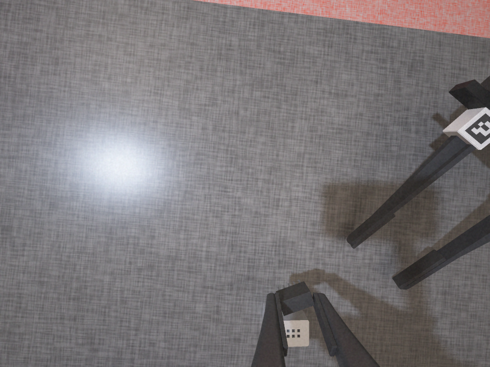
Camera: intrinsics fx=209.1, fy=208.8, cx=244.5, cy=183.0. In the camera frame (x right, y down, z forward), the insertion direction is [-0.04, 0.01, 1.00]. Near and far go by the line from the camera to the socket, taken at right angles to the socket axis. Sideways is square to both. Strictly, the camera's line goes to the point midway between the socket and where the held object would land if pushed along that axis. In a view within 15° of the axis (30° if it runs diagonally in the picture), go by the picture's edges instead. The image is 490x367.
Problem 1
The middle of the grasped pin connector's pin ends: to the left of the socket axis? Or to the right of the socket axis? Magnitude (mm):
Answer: 12.8 mm right

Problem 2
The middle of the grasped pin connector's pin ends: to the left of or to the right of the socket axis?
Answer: right

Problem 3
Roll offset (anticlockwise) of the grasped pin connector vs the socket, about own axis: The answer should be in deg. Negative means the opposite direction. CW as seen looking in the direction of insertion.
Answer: 20

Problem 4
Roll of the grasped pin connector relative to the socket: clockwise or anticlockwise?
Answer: anticlockwise

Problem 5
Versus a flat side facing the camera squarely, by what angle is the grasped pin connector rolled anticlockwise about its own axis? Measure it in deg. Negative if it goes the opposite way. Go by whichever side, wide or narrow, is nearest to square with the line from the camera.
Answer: -5

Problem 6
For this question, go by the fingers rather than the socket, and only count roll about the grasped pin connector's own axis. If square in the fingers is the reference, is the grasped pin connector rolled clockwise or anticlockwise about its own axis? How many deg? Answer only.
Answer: 20 degrees anticlockwise

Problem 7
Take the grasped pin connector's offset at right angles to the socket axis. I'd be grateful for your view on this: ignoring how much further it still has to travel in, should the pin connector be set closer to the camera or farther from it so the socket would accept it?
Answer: farther

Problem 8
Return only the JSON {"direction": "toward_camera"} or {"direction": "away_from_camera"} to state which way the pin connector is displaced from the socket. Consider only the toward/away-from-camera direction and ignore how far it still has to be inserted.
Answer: {"direction": "toward_camera"}

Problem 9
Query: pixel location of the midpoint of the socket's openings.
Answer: (288, 333)

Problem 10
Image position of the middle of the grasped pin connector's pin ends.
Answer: (289, 286)

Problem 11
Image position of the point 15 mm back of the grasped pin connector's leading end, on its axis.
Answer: (295, 299)

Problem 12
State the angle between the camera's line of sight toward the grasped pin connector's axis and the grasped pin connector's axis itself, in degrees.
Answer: 28

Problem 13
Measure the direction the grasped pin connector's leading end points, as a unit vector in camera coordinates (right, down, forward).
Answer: [-0.01, 0.01, 1.00]

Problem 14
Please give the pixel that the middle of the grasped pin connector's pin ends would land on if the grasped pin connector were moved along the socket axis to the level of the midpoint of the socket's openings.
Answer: (288, 285)
